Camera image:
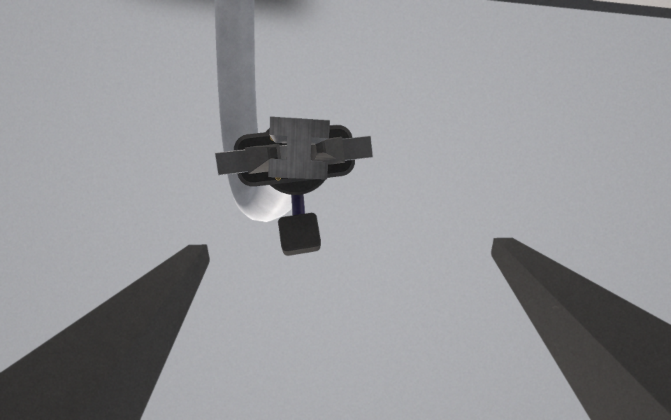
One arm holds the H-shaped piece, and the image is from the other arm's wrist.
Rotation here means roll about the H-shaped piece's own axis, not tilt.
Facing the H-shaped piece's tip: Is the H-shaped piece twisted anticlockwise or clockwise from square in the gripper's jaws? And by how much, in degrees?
9 degrees clockwise
